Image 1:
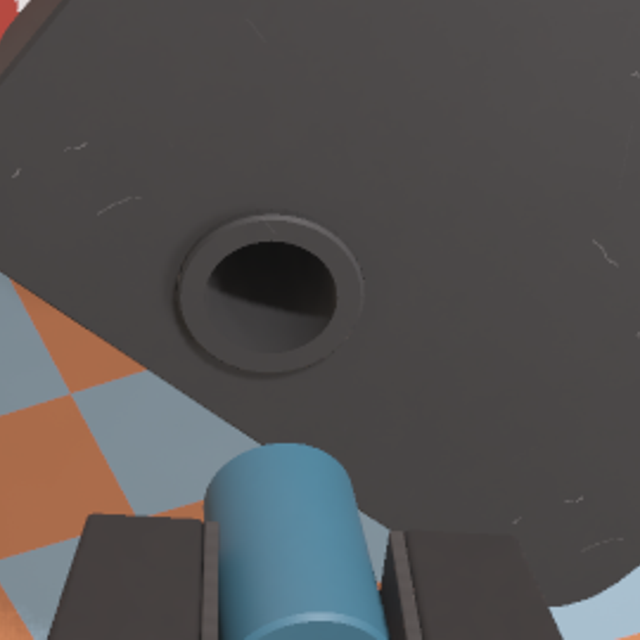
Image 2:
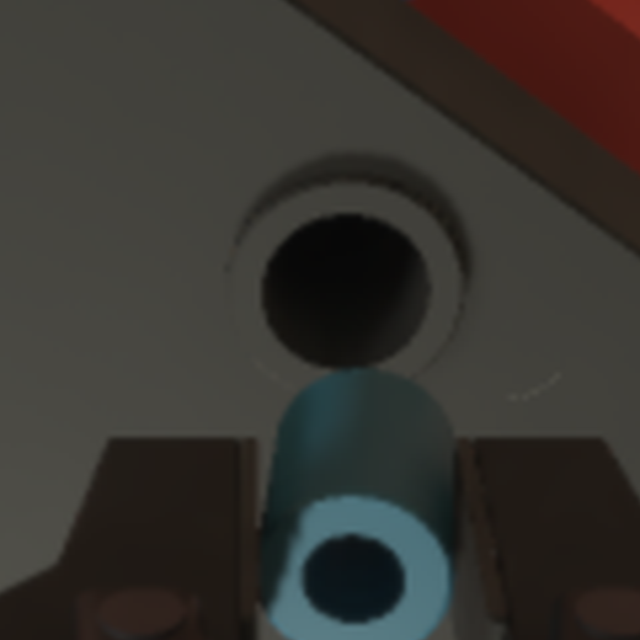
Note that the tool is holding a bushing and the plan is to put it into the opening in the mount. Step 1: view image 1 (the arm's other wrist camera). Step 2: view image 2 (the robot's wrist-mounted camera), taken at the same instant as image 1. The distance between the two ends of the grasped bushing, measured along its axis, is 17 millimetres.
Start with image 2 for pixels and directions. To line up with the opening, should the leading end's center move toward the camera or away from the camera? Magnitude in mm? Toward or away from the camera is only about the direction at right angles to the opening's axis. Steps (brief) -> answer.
Image 2: leading end at x=365, y=450, opening at x=345, y=293
Image 1: leading end at x=278, y=502, opening at x=270, y=298
Let g be the gap along the axis, d the offset away from image 2's camera, and s the offset to the right in image 2
s ≈ 0.3 mm
In image 2 it looks 10.9 mm out along the axis: 0.4 g + 0.92 d = 10.9
In image 1 it looks 16.7 mm out along the axis: 0.56 g - 0.83 d - 0.01 s = 16.7
Solving: g = 28.8 mm, d = -0.7 mm
Answer: away, 0.7 mm
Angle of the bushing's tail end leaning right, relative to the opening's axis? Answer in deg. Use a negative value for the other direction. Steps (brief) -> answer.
Leading end at x=365, y=450
10 mm back along its center line: x=358, y=521
If it were straight, that would be at x=372, y=522
The difference has a component of 13.9 px left
At about 15.38 px/mm, that's 13.9 / 15.38 = 0.9 mm
Its tail end leans asin(0.9 / 10) = 5° that way, so its leading end points right
Answer: -5
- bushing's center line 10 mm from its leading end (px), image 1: x=295, y=599
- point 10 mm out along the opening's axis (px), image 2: x=351, y=345
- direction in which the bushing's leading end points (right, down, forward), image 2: [0.09, -0.51, 0.86]
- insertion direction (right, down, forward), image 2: [0.00, -0.51, 0.86]
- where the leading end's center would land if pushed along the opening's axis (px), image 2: x=348, y=285
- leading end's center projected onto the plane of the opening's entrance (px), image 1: x=268, y=304
